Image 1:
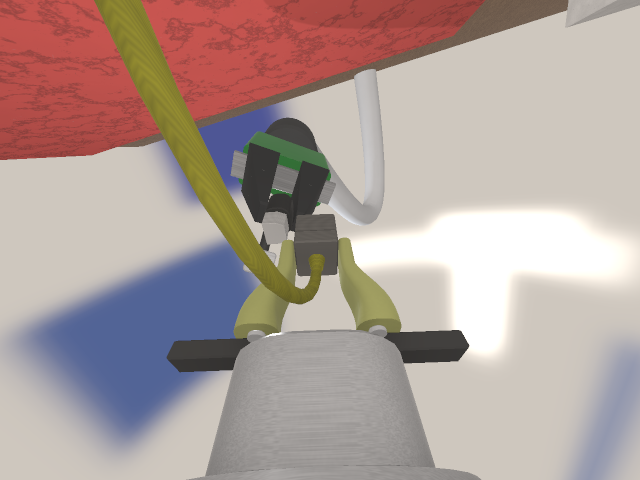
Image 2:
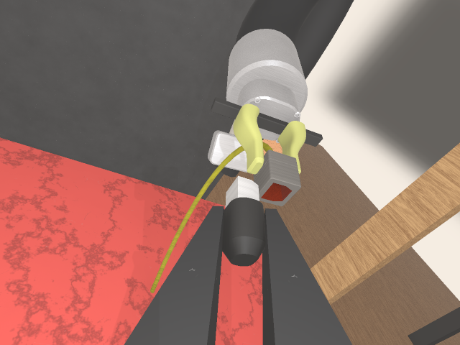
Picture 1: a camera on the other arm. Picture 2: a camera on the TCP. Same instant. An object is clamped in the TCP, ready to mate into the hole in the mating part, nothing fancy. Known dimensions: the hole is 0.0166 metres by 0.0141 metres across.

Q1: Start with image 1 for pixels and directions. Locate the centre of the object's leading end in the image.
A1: [274, 233]
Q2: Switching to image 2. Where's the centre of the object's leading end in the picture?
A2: [242, 187]
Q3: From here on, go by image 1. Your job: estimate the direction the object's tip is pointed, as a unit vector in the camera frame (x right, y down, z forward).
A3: [0.02, 0.60, -0.80]
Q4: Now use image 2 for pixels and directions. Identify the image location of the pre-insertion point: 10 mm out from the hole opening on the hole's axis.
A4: [278, 207]
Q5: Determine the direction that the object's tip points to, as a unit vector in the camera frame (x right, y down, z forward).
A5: [0.02, -0.74, 0.67]
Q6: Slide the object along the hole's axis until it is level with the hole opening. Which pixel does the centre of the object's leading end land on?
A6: [242, 176]
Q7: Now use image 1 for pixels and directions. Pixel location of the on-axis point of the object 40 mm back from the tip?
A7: [282, 203]
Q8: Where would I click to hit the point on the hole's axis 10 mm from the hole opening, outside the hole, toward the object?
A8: [316, 222]
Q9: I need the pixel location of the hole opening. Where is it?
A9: [316, 231]
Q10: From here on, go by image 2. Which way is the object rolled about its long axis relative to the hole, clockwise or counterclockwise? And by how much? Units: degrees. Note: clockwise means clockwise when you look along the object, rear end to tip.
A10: Clockwise, 2.4°
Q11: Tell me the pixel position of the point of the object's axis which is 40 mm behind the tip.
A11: [243, 257]
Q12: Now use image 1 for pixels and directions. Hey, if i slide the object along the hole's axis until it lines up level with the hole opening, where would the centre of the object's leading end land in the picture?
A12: [273, 242]
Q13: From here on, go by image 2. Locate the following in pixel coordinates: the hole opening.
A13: [277, 193]
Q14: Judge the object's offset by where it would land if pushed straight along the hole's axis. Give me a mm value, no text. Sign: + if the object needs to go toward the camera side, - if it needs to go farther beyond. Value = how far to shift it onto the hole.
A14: -18.1
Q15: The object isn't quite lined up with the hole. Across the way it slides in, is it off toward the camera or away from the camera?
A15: toward
